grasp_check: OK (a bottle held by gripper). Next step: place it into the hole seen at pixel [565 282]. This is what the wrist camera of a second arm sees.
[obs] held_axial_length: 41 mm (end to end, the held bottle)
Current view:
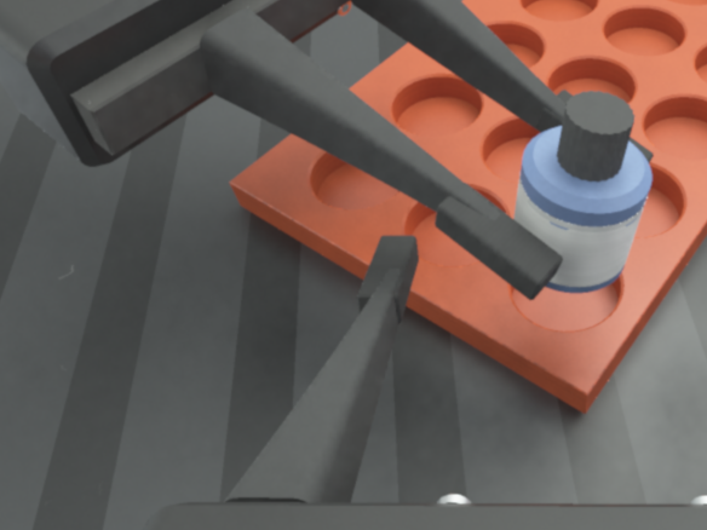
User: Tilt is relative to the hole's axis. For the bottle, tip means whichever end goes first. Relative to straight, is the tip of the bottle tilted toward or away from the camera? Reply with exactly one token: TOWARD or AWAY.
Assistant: TOWARD

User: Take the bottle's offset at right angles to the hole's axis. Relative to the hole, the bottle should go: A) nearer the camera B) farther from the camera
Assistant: B

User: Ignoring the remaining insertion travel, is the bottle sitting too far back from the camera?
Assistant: No.

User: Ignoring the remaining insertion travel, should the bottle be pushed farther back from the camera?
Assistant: Yes.

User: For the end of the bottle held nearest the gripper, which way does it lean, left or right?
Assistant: right
